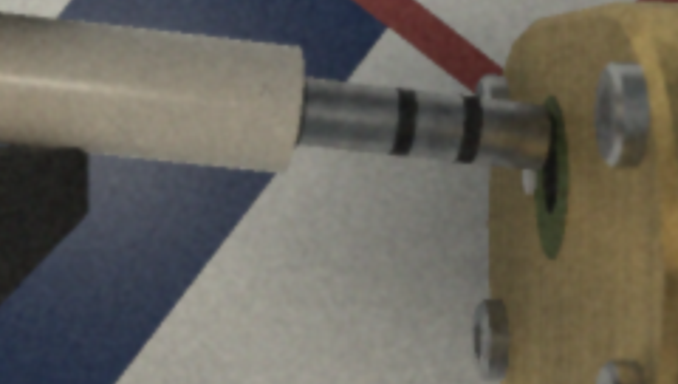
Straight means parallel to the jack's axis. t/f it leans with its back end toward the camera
true
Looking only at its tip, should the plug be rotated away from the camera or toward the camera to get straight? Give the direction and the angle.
Toward the camera, 4°
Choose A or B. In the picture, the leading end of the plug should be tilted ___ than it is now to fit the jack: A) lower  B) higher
B
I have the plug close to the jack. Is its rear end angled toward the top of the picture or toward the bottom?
Top
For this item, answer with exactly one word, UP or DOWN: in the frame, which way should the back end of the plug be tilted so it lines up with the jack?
DOWN
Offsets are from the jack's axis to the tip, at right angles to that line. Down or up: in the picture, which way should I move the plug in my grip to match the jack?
down
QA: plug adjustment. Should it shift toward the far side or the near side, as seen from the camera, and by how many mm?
Far side, 1 mm
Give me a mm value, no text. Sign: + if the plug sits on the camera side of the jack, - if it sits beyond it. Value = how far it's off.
1
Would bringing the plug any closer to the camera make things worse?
Yes
